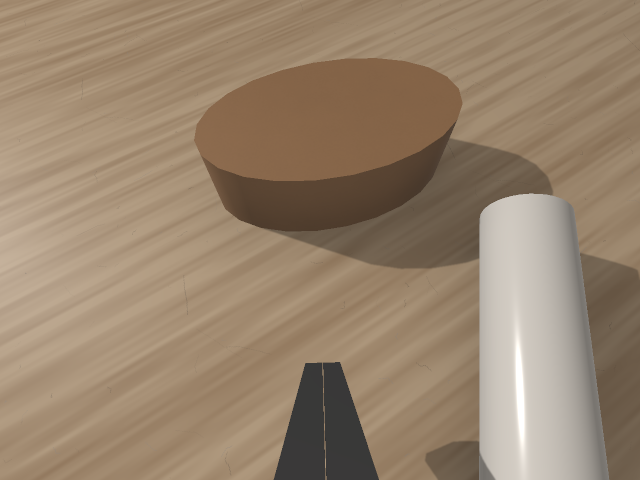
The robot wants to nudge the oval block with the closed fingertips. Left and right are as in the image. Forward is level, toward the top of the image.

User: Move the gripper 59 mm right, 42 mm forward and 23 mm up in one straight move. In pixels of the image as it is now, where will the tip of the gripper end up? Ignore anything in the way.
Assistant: (518, 221)

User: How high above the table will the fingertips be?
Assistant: 59 mm

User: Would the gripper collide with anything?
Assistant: No.

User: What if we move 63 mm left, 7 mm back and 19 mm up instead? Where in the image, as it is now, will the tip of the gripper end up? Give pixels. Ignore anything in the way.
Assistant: (74, 400)

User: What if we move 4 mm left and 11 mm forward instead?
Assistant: (309, 342)

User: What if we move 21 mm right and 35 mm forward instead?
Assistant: (383, 272)
